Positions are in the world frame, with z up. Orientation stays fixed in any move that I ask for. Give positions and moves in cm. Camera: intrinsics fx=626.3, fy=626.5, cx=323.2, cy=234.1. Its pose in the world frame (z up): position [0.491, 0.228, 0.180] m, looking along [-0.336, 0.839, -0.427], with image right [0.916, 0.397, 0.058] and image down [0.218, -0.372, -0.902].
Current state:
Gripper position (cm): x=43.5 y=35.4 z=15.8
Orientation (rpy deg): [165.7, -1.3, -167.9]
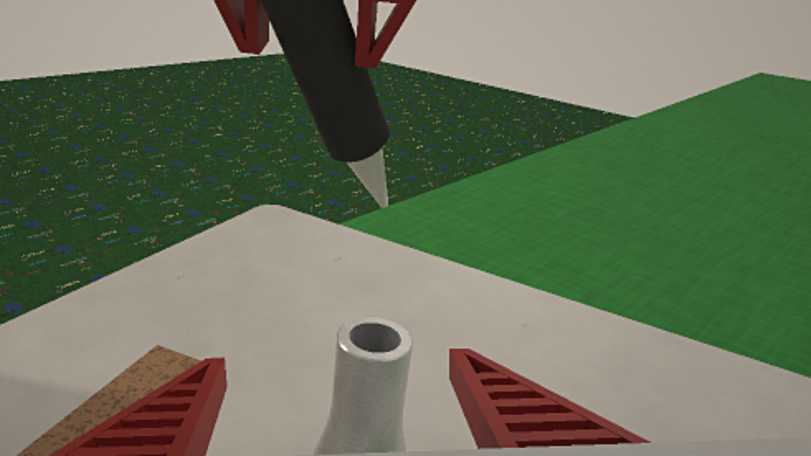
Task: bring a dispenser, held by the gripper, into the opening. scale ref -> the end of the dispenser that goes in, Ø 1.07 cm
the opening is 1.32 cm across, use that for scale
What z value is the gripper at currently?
15.8 cm
